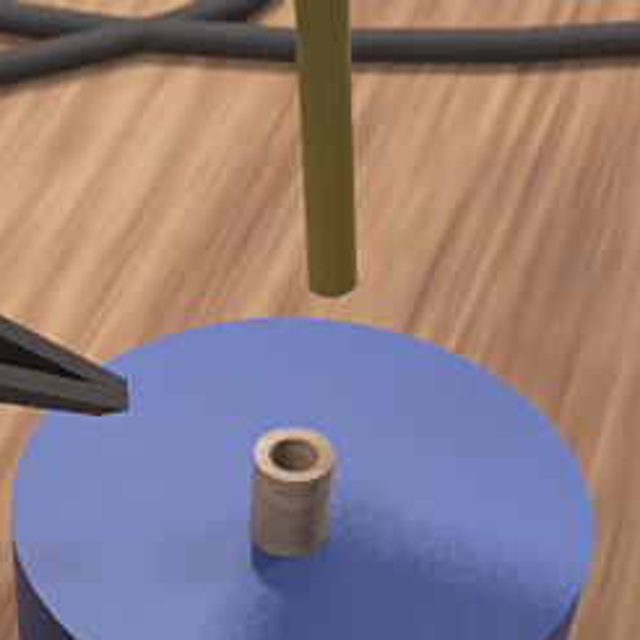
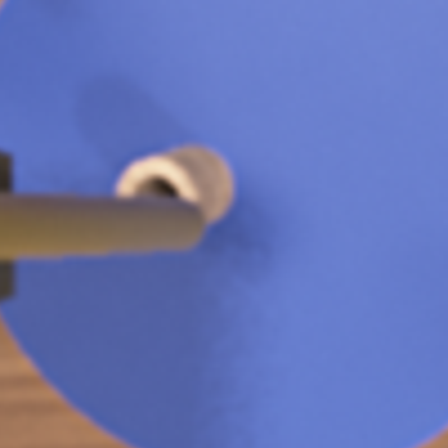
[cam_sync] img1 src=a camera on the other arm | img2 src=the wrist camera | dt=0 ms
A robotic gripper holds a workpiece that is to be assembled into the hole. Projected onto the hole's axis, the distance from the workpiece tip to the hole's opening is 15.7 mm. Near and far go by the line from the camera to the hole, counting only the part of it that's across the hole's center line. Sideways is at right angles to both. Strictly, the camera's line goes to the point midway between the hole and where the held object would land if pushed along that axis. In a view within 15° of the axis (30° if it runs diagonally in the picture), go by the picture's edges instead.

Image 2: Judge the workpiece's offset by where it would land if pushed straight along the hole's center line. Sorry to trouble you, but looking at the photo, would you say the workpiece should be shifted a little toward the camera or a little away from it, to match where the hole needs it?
away
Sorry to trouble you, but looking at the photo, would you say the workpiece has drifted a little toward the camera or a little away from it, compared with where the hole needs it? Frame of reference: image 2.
toward
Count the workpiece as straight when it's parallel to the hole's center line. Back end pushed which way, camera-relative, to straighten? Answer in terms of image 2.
Away from the camera.
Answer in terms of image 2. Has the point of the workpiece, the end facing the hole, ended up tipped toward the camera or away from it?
Away from it
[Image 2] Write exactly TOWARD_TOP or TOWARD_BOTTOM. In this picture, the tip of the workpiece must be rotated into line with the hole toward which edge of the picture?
TOWARD_TOP
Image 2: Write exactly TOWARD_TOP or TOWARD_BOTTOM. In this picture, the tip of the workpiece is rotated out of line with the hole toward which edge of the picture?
TOWARD_BOTTOM
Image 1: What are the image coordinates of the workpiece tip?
(332, 287)
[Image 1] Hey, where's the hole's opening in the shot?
(294, 454)
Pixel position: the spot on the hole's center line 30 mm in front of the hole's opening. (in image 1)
(318, 211)
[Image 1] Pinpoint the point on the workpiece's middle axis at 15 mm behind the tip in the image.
(327, 149)
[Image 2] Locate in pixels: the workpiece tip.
(180, 223)
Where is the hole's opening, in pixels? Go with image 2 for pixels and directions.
(156, 201)
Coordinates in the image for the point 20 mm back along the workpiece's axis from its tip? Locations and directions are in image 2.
(110, 224)
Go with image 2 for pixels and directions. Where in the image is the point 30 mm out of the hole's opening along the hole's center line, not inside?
(35, 251)
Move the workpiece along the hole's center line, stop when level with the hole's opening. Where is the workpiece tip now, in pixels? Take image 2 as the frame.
(236, 198)
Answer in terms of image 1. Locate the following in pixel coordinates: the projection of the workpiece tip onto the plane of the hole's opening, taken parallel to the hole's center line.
(319, 405)
